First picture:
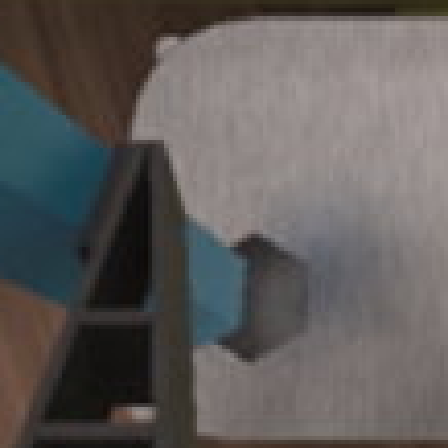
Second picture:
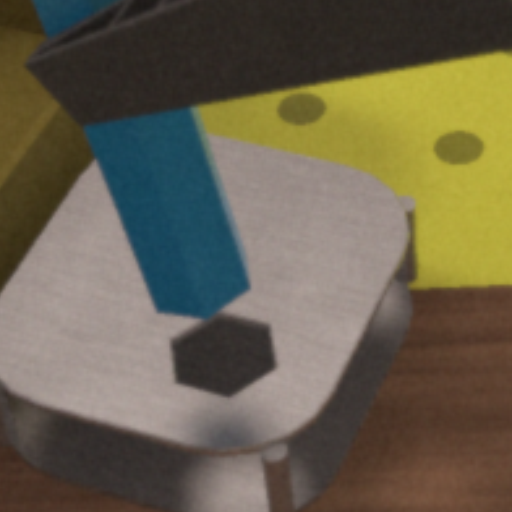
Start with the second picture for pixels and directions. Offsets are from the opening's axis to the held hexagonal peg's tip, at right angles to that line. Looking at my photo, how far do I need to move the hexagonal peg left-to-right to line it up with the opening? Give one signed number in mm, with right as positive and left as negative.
+1.8 mm

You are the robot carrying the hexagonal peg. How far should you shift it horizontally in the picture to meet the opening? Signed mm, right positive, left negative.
+1.8 mm

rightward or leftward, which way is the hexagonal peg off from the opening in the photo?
leftward

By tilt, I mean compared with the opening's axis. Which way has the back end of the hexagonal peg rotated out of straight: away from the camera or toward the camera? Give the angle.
Away from the camera, 4°

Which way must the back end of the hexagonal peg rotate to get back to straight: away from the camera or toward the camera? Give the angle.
Toward the camera, 4°

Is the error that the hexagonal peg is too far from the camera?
No

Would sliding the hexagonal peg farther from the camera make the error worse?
No

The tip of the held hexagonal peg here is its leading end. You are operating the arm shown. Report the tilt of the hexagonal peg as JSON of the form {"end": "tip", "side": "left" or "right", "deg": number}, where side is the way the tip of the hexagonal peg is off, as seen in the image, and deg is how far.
{"end": "tip", "side": "right", "deg": 8}

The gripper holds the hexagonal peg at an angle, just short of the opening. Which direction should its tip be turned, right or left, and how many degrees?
Left, 8 degrees

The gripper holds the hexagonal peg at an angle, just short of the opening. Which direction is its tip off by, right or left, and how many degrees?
Right, 8 degrees
